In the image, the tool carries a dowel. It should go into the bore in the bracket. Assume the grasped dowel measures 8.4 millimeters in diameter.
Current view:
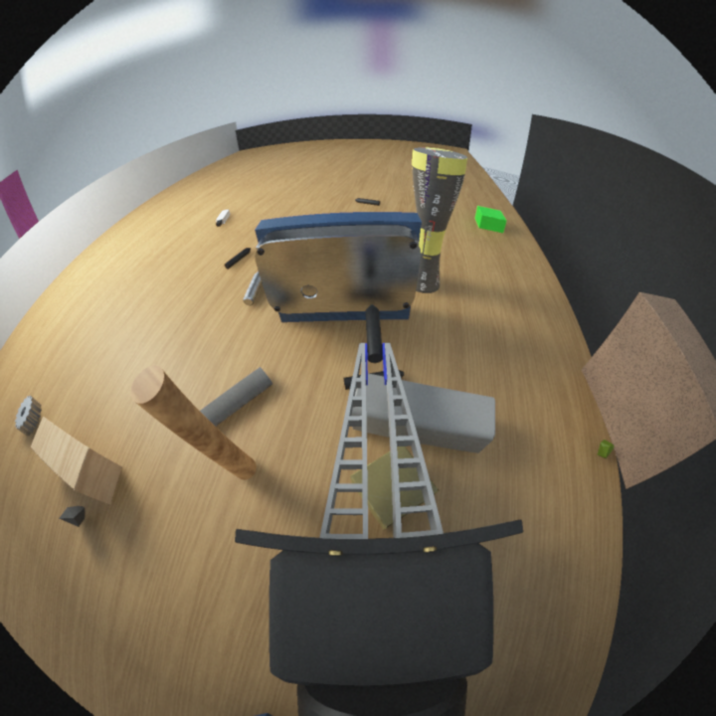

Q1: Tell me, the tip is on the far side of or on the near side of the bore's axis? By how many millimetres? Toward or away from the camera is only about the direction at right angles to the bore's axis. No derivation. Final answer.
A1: 5 mm to the near side
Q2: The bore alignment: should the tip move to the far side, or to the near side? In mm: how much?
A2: 5 mm to the far side
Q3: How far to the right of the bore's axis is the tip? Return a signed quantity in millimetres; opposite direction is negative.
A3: +41
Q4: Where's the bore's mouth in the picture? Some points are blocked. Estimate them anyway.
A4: (309, 291)
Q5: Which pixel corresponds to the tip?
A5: (371, 306)
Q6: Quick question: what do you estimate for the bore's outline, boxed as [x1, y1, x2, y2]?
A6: [301, 285, 316, 297]
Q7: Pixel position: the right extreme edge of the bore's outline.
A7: (316, 292)
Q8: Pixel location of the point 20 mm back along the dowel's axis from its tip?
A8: (373, 329)
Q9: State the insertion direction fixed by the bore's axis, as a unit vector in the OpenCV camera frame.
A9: [0.00, -0.79, 0.61]
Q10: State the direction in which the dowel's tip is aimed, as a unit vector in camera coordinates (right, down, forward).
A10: [-0.01, -0.79, 0.61]
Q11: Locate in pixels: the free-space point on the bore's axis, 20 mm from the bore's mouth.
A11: (305, 312)
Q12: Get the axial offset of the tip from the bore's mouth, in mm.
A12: 15
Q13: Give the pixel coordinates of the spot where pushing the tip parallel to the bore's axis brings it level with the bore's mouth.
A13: (371, 290)
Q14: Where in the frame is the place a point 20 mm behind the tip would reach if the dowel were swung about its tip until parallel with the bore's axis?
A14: (373, 329)
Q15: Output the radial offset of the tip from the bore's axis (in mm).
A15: 41
